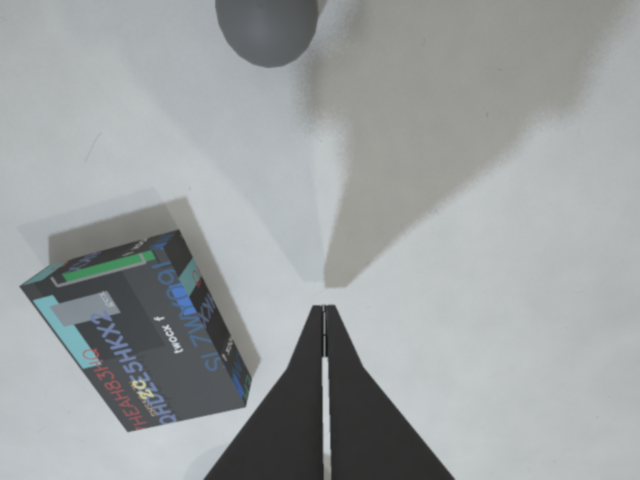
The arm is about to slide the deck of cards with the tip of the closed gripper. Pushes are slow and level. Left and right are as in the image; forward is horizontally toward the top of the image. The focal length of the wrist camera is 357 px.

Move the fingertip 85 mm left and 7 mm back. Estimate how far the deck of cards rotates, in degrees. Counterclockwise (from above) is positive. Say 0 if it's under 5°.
16

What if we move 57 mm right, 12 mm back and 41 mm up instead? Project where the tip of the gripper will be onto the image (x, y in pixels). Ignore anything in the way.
(493, 415)

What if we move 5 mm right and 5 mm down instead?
(334, 306)
